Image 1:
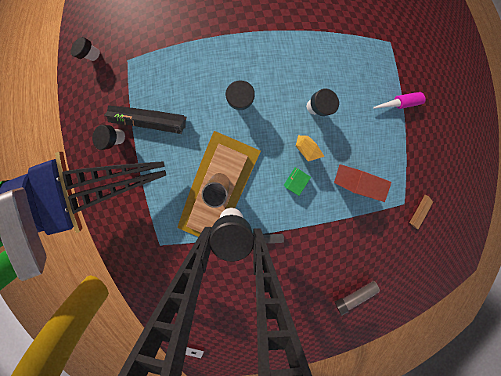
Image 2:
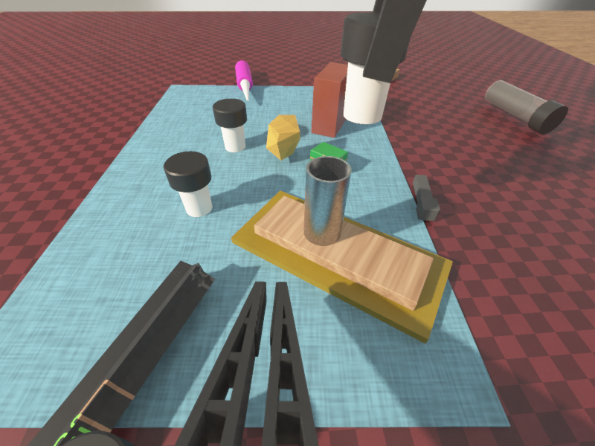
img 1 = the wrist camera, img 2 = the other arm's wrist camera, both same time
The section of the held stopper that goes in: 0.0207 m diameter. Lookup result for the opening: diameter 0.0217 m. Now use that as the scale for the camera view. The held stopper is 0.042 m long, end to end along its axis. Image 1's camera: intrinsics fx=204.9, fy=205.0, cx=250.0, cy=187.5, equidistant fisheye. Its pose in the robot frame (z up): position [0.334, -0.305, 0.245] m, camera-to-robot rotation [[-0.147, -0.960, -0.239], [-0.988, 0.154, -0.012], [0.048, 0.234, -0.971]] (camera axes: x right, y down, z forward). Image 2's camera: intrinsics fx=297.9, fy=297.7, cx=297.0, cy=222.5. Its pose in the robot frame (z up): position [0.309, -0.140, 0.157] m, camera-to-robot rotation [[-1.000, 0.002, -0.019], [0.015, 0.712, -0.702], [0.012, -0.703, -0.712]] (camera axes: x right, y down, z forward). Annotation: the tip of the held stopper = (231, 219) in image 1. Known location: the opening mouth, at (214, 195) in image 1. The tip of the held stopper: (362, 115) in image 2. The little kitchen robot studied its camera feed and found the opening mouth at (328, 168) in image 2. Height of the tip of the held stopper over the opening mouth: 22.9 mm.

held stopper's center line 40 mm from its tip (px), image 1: (231, 242)
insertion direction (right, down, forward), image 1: [-0.05, -0.23, 0.97]
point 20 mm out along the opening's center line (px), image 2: (332, 134)
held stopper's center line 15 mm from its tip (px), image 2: (367, 85)
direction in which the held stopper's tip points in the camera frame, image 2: [-0.02, 0.73, 0.68]
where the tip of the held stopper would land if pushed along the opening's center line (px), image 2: (355, 154)
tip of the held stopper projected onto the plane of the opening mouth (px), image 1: (232, 209)

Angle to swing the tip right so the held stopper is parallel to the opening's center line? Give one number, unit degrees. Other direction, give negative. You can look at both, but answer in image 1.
2.4

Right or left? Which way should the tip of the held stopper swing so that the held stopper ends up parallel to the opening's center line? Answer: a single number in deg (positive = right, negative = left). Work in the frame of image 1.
2.4

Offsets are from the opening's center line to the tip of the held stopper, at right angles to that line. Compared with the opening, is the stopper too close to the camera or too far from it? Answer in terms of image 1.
Too far

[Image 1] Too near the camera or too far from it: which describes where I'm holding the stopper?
Too far from it.

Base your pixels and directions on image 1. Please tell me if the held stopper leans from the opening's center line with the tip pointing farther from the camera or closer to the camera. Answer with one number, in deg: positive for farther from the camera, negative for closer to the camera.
0.8

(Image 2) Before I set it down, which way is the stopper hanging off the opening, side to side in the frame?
Right

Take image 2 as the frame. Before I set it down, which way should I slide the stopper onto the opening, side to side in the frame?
Left
